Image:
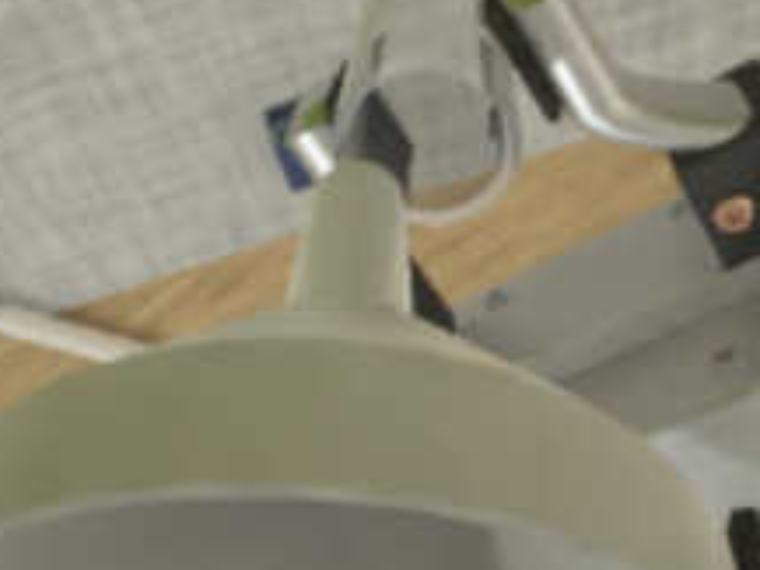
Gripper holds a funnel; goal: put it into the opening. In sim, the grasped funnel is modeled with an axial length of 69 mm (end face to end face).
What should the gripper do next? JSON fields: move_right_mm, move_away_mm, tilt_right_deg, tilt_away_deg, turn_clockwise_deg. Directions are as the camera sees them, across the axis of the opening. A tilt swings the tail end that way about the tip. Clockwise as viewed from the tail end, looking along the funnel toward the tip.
{"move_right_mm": 7.0, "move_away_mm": -7.1, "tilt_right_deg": -2, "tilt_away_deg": -1, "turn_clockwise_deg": 0}

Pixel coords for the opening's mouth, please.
x=427, y=143

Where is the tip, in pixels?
x=357, y=200

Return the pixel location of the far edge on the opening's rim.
x=419, y=211

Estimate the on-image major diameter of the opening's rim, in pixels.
158

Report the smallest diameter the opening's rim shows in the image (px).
140

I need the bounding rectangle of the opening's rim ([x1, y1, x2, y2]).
[348, 71, 506, 211]

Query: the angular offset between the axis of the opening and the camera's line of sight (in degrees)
27

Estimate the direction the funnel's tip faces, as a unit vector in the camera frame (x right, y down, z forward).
[0.01, -0.55, 0.83]

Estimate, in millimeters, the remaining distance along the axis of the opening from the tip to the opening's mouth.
1 mm

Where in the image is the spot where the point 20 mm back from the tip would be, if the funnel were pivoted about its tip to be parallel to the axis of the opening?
x=342, y=304

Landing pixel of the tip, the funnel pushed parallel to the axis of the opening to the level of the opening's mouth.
x=358, y=193

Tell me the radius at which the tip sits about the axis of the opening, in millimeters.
10
